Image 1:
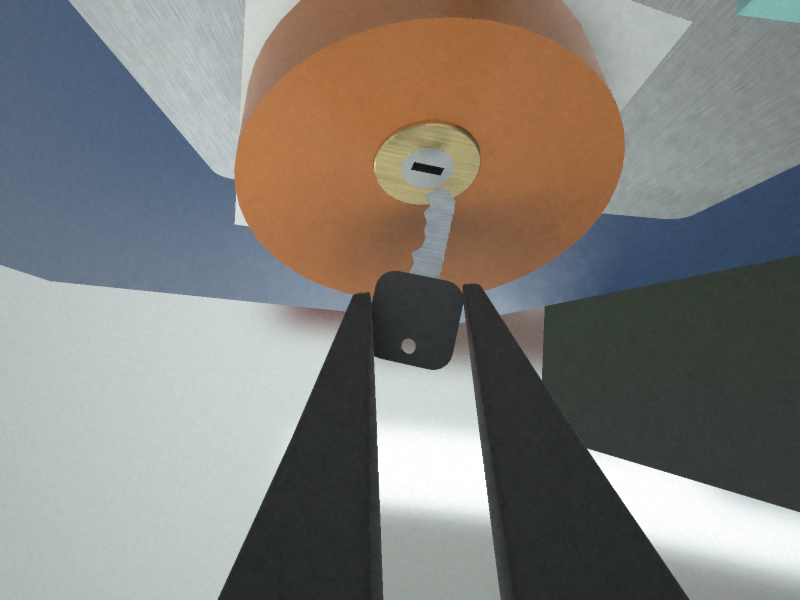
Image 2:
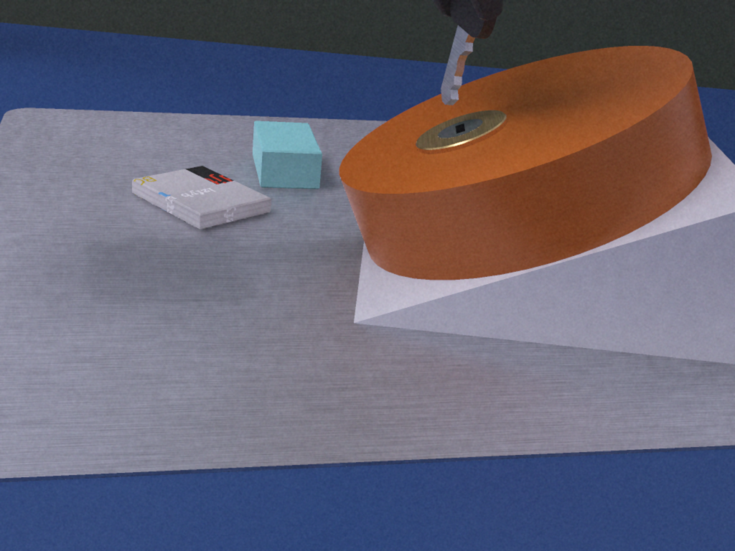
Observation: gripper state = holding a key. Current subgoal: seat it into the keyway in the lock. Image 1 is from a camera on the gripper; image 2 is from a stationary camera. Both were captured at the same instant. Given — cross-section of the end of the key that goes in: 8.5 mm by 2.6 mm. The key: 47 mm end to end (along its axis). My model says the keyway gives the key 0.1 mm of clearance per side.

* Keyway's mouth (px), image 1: [427, 168]
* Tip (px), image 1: [442, 188]
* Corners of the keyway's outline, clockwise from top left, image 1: [414, 161], [444, 167], [440, 175], [410, 169]
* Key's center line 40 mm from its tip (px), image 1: [410, 336]
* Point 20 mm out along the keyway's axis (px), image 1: [433, 225]
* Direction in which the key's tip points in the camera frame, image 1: [0.21, -0.98, 0.05]
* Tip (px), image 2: [447, 103]
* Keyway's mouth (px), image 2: [460, 128]
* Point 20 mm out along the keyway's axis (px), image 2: [440, 68]
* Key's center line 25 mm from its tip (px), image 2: [468, 25]
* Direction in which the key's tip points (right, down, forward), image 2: [-0.21, 0.84, 0.50]
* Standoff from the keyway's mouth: 8.2 mm
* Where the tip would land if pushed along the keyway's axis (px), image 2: [455, 127]
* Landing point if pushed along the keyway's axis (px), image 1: [439, 166]
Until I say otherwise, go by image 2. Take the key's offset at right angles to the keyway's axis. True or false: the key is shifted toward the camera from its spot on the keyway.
False
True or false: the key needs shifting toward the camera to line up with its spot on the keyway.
True
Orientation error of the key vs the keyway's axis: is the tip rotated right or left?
Left
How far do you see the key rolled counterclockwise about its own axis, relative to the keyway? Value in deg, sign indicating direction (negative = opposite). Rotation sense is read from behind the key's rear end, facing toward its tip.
22
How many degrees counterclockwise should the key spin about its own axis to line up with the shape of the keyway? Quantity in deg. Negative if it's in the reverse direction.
-22
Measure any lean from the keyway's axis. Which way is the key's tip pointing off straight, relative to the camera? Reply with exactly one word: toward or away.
away
